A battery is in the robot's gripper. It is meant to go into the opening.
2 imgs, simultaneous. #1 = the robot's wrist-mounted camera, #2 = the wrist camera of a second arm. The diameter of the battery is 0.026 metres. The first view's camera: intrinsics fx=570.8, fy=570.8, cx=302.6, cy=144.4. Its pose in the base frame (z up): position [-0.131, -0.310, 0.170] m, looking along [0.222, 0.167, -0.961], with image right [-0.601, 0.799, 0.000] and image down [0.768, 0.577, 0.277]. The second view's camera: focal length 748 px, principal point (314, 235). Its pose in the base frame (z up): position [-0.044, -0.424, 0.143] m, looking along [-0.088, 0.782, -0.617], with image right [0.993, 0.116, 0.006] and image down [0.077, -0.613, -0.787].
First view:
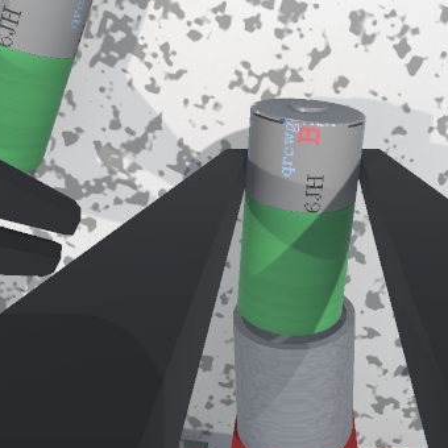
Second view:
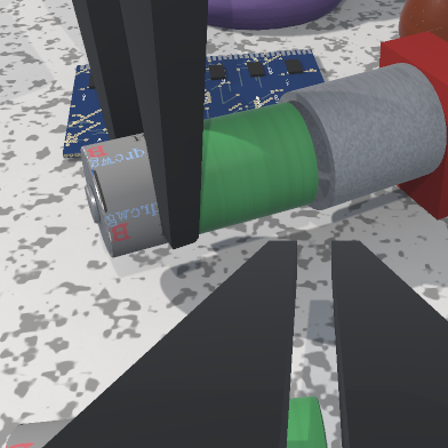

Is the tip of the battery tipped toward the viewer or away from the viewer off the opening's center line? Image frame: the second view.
toward
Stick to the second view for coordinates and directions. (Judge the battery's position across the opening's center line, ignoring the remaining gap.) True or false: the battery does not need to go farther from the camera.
False
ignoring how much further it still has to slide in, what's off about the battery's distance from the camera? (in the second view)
it's too close
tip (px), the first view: (289, 305)
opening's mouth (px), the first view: (294, 312)
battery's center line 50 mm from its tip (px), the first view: (308, 109)
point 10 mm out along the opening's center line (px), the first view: (294, 276)
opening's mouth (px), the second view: (303, 152)
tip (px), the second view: (297, 153)
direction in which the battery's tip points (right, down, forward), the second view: [0.91, -0.26, 0.33]
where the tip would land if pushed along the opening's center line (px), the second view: (305, 151)
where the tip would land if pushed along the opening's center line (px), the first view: (289, 314)
